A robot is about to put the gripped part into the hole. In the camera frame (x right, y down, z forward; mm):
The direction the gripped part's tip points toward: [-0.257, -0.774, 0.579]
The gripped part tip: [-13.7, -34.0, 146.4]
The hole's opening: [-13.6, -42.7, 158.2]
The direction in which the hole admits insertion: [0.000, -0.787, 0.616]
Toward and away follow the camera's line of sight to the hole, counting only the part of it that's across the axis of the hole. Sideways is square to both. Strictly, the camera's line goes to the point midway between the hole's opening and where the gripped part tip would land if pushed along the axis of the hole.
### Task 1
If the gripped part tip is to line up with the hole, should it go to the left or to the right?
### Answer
Right
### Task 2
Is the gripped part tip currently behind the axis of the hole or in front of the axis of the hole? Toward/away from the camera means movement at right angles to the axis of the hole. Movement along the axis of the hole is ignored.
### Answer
In front
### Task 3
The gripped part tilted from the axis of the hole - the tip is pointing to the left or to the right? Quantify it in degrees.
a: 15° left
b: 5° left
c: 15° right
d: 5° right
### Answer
a
